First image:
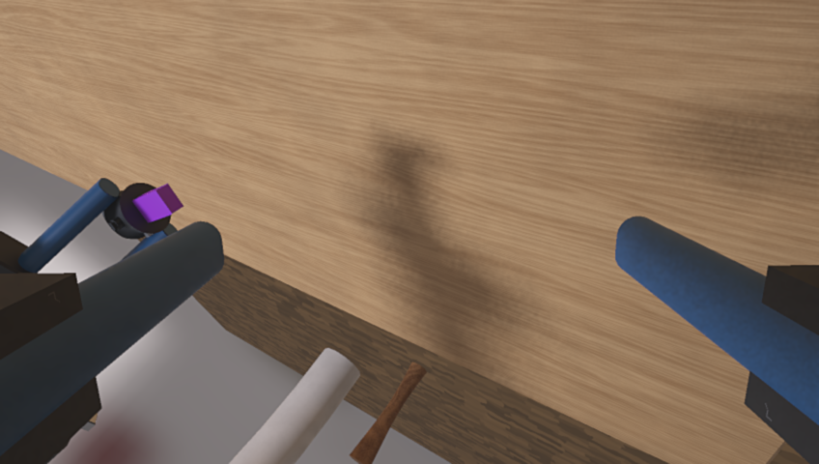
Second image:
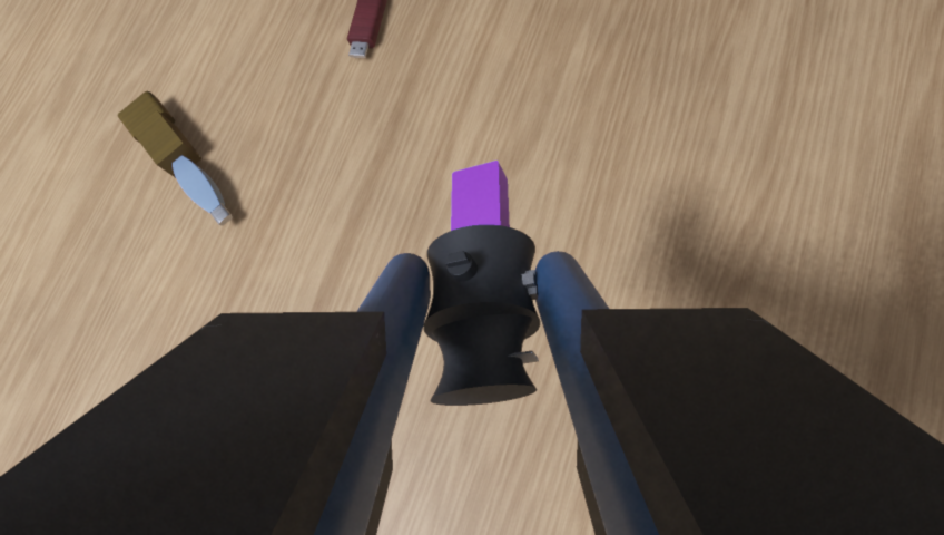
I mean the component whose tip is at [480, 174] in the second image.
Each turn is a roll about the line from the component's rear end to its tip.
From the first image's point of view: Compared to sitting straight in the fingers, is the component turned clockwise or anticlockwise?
Clockwise
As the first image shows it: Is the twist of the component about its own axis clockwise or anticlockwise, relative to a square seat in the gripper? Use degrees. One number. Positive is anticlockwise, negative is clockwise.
-20
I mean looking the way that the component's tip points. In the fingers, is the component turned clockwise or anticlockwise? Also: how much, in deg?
Anticlockwise, 20 degrees
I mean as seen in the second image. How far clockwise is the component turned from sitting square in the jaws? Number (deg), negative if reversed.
-20
